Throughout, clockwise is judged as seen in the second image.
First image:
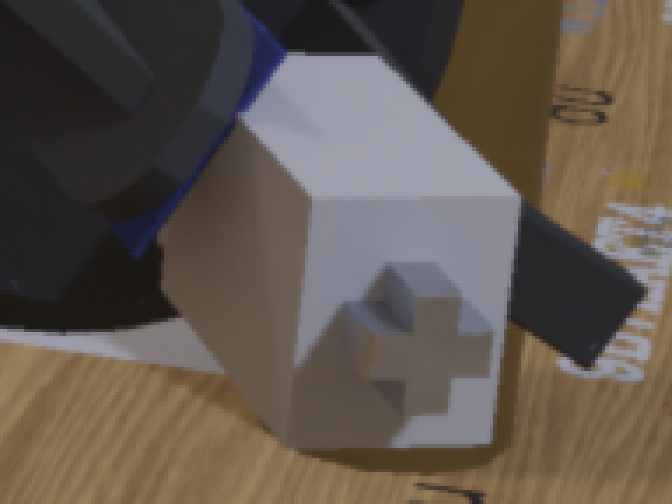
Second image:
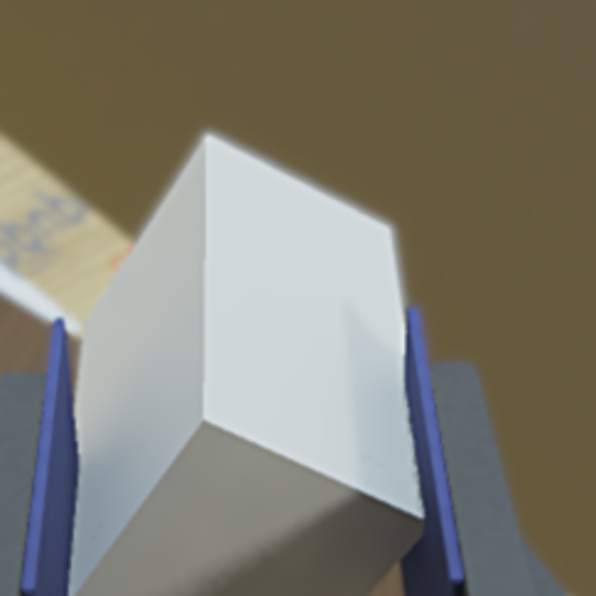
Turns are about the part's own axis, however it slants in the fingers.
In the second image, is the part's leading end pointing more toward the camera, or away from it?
away
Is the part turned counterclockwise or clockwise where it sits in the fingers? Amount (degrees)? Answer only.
clockwise, 32°
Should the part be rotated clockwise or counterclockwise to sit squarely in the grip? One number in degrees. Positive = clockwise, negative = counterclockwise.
-32
